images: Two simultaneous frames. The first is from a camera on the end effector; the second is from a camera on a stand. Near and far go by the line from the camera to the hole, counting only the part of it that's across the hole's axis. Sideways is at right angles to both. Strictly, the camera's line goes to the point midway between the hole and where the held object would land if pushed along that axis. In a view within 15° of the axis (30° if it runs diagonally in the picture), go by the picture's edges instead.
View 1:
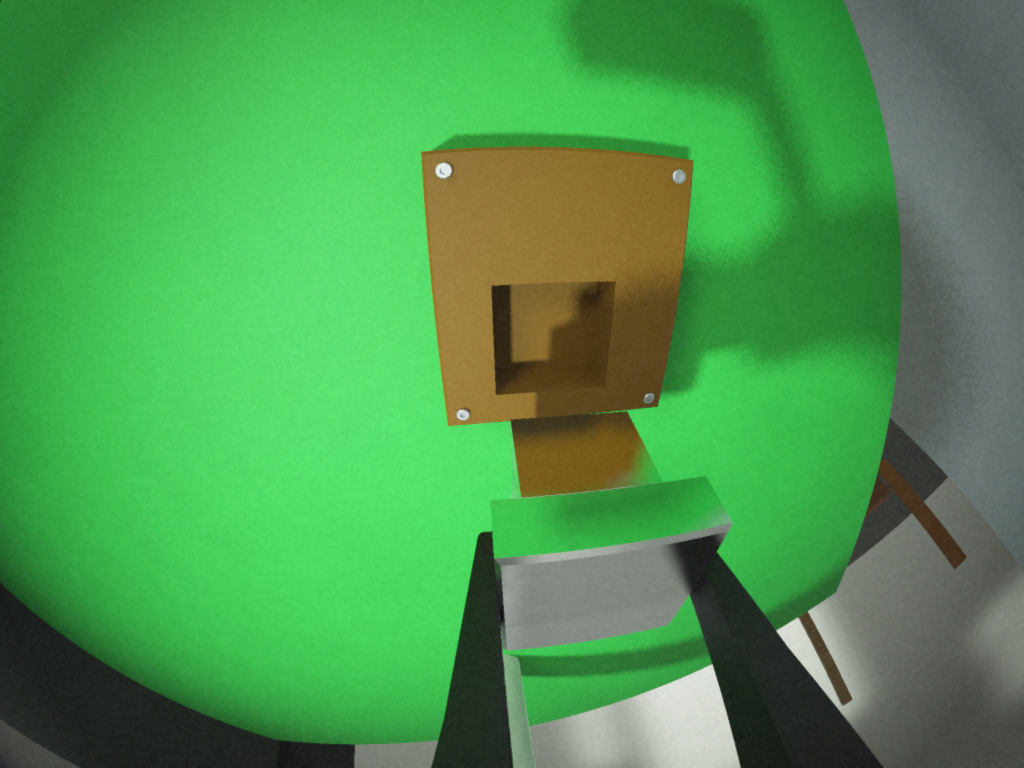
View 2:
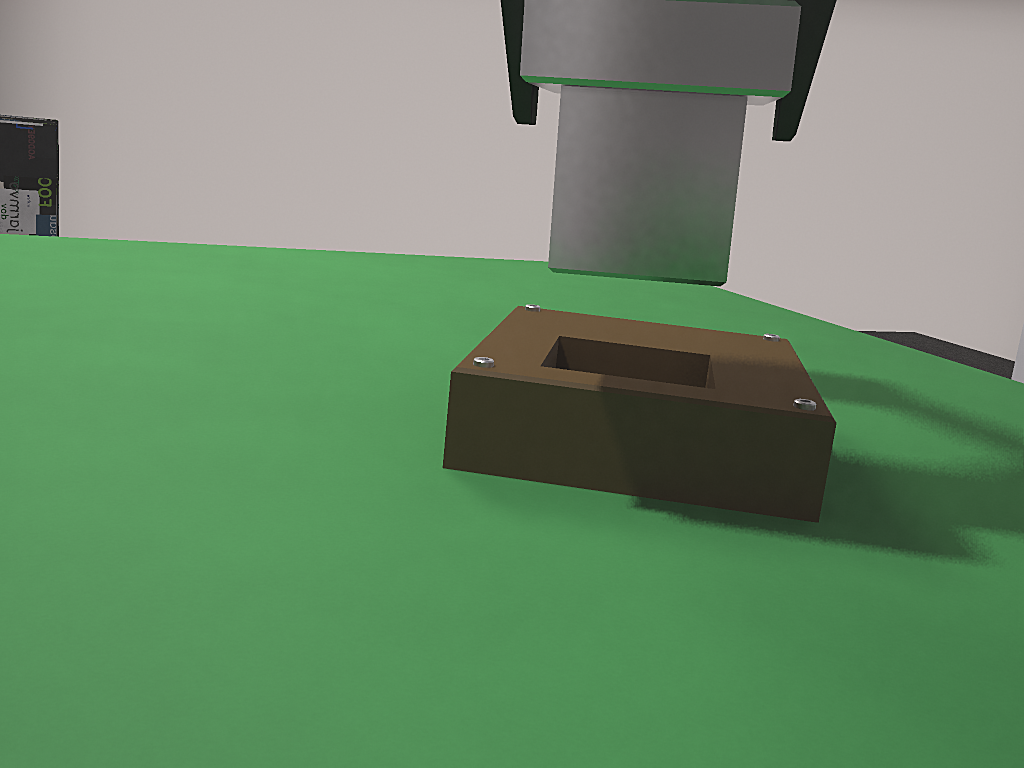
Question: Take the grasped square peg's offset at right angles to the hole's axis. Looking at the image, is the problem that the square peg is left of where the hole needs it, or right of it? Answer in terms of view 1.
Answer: It's left of it.
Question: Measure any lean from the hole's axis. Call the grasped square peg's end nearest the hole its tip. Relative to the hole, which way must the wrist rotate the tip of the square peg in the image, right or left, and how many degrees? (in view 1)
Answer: Left, 2.0 degrees
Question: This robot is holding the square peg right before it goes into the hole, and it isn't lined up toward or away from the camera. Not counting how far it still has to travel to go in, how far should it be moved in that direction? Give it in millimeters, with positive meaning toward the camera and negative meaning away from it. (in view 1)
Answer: +24 mm
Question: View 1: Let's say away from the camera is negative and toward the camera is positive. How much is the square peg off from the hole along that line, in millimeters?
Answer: -24 mm
